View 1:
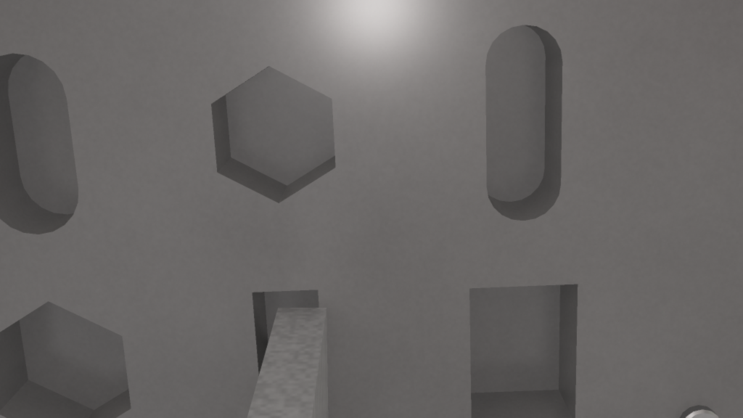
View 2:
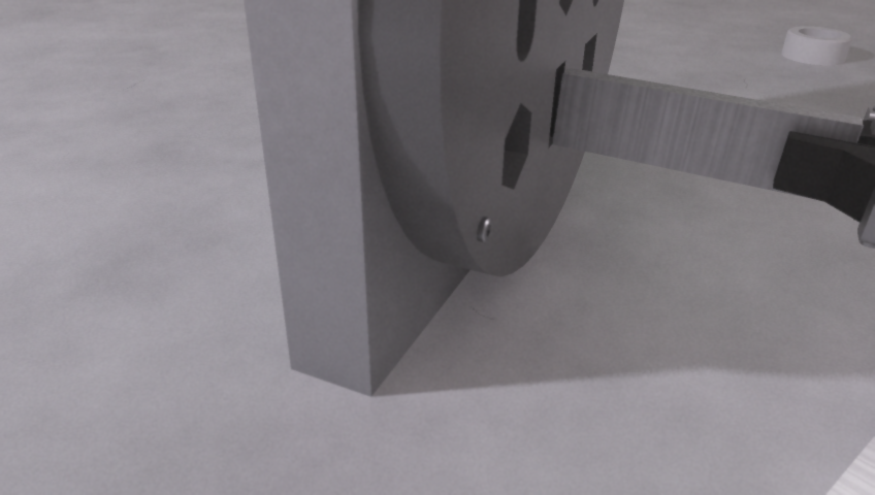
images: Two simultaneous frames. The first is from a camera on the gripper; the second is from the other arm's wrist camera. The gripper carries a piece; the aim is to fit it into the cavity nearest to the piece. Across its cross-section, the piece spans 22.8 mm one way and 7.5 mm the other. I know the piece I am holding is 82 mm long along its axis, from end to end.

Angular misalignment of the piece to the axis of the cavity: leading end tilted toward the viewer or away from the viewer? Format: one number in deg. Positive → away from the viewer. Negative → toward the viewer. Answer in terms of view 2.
-1
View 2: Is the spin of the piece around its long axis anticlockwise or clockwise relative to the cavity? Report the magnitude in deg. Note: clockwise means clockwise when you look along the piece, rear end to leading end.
2° clockwise
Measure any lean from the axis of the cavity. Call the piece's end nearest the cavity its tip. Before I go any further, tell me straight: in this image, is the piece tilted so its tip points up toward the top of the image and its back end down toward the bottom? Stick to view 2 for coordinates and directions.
Yes
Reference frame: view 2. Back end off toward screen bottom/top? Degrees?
Toward screen bottom, 2°
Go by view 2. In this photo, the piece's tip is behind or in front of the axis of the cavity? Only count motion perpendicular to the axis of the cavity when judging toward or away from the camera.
Behind
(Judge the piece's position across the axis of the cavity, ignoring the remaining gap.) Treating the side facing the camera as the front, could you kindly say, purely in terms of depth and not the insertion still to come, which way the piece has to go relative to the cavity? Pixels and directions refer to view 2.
Toward the front
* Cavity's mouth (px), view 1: (290, 366)
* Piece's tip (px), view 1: (304, 373)
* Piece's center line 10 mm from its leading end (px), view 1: (298, 404)
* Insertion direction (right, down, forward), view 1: [0.00, -0.24, 0.97]
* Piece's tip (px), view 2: (559, 106)
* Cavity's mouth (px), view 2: (556, 105)
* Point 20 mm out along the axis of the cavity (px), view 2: (621, 115)
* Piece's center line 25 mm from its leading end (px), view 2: (640, 121)
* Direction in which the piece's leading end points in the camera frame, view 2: [-0.91, -0.25, 0.34]
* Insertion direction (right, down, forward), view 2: [-0.91, -0.23, 0.35]
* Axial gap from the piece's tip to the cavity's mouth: 0 mm
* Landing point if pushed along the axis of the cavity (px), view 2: (558, 106)
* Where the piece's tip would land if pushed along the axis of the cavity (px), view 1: (304, 371)
